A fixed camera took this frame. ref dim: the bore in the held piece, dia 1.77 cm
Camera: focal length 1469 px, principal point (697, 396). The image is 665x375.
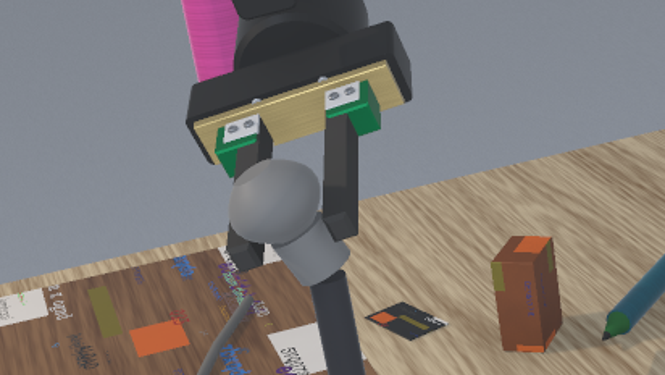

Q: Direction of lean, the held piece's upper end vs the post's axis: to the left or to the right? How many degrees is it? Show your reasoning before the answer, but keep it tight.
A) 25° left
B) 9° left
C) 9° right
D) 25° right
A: Bottom at (326, 267)
50 mm back along its center line: (255, 177)
If it were straight, that would be at (304, 160)
The difference has a component of 51.2 px to the left
At about 2.43 px/mm, that's 51.2 / 2.43 = 21.1 mm
Its upper end leans asin(21.1 / 50) = 25° that way, so its bottom points to the right
Final answer: A
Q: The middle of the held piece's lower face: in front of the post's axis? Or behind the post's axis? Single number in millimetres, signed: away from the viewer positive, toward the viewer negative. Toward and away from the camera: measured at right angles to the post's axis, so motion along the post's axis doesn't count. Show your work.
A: Bottom at (326, 267), post at (326, 276)
Gap along the axis ≈ 5.5 mm
Pushed straight on, it lands at (328, 279)
Its miss has a component of 3.3 px toward the viewer
Scale that way ≈ 0.88 px/mm
Offset = 3.3 / 0.88 = 3.8 mm
Final answer: -3.8
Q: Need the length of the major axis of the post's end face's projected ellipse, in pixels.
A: 38 px
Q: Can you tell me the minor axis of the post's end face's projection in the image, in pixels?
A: 14 px
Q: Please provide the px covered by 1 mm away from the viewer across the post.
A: 0.9
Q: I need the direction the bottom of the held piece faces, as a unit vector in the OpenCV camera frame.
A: [0.47, 0.72, 0.51]
